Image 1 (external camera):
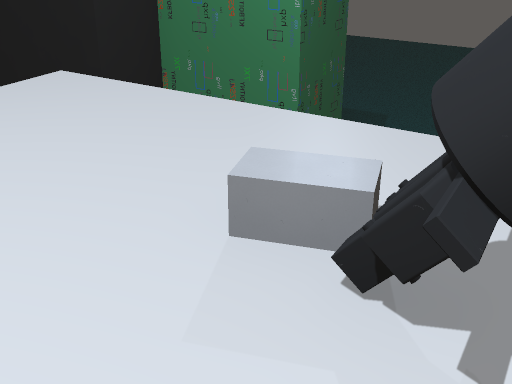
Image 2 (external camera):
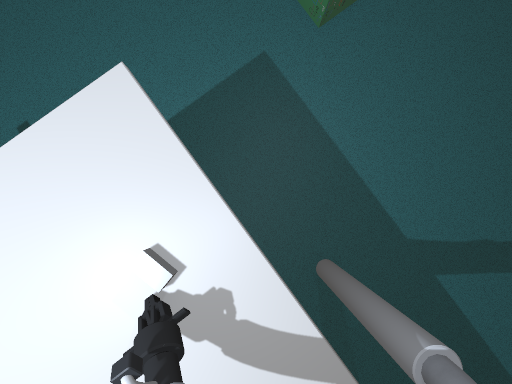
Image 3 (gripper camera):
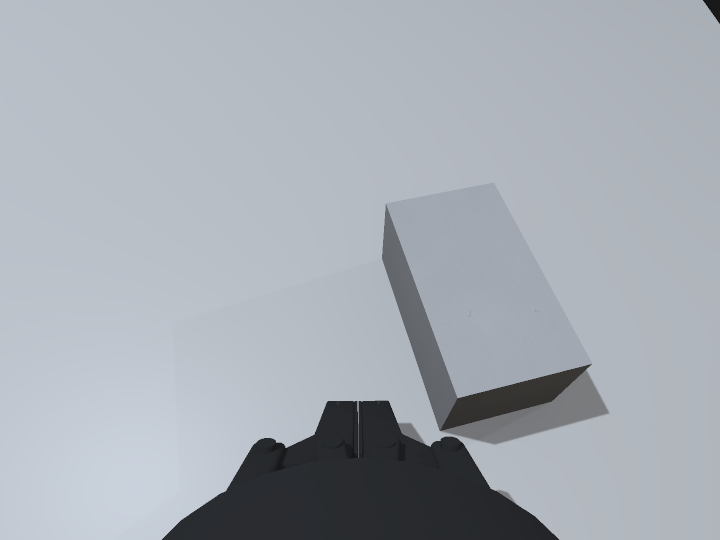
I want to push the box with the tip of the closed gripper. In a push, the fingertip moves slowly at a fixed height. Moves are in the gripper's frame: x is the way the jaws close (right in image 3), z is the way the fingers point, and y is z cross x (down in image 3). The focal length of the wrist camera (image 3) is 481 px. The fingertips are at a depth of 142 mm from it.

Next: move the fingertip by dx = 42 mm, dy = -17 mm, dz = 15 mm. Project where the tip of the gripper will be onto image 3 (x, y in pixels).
(488, 358)

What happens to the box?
It slides, and turns counterclockwise by about 40° (seen from above).

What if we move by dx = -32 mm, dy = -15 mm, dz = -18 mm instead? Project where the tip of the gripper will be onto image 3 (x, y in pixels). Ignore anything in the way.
(231, 410)
